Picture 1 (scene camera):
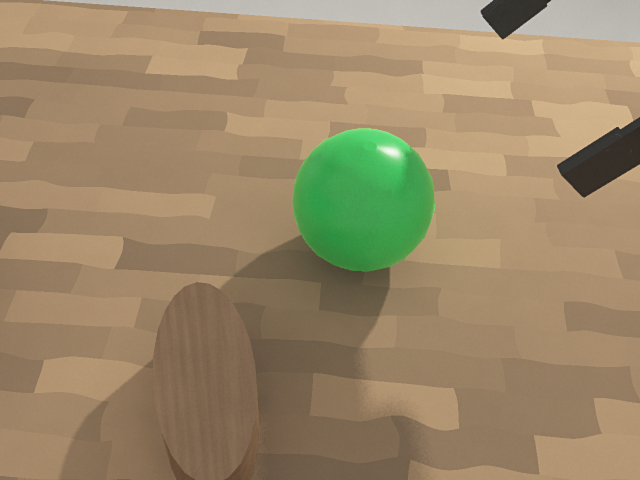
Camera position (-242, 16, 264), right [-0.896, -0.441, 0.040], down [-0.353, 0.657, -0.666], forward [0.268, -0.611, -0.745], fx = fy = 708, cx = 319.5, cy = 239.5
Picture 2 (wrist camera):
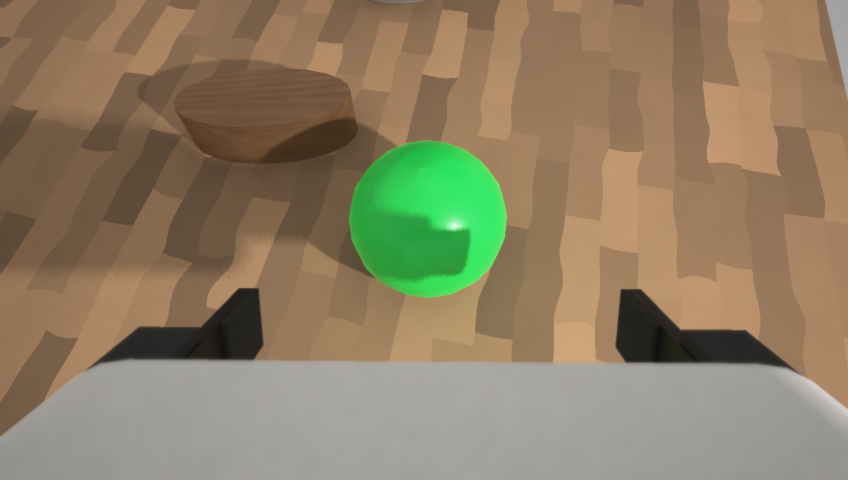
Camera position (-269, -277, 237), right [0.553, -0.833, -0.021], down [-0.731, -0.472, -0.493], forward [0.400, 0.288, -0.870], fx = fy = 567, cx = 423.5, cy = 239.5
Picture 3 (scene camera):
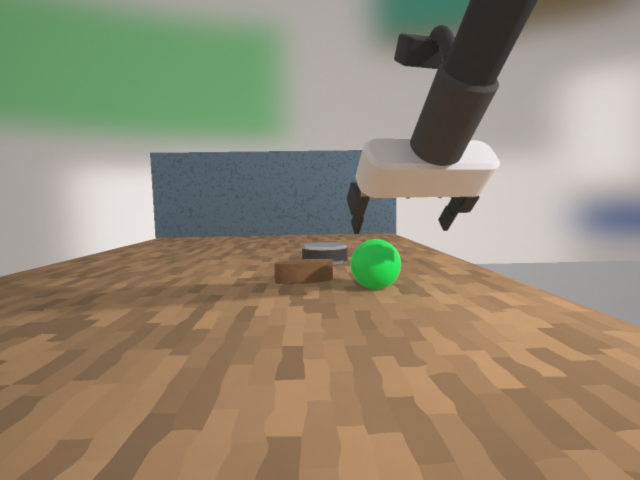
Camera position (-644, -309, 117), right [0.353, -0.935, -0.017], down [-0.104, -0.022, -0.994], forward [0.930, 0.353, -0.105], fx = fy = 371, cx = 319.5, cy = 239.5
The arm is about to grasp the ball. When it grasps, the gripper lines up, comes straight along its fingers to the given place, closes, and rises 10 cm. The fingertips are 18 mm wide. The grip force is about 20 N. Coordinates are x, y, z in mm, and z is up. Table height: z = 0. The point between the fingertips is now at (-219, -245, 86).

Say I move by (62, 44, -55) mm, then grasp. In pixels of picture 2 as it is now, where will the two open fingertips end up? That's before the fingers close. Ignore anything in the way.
(315, 200) and (547, 200)

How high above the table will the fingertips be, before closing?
31 mm

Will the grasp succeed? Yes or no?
Yes

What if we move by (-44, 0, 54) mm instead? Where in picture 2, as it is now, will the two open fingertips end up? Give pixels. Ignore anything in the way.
(7, 399) and (597, 404)

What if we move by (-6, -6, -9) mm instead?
(270, 355) and (617, 357)

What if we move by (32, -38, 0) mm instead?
(431, 297) and (786, 298)
